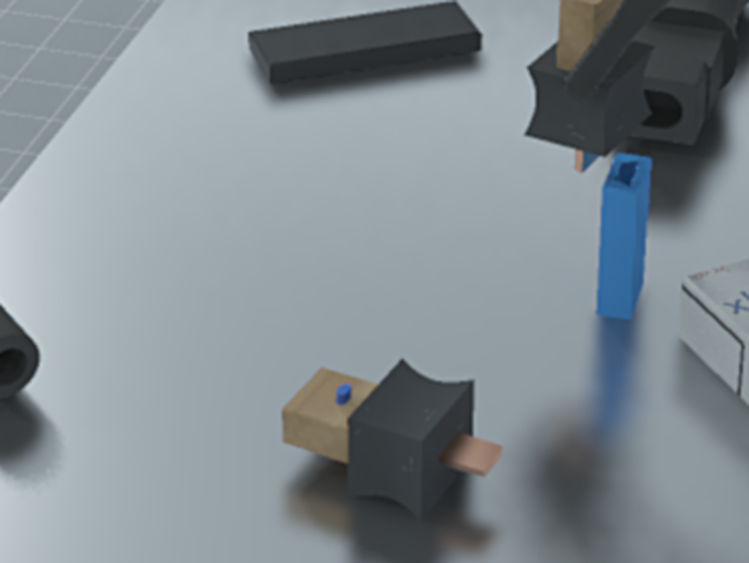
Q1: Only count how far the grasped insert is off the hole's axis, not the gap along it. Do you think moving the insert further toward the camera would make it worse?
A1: No
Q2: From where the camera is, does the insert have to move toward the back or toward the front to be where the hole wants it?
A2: front
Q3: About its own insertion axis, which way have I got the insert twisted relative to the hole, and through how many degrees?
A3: Clockwise, through 14 degrees.
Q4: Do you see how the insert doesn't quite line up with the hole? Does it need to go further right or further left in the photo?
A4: It needs to go further right.
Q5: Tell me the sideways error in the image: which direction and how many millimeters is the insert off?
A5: Left, 7.6 mm
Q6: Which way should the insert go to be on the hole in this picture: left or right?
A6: right
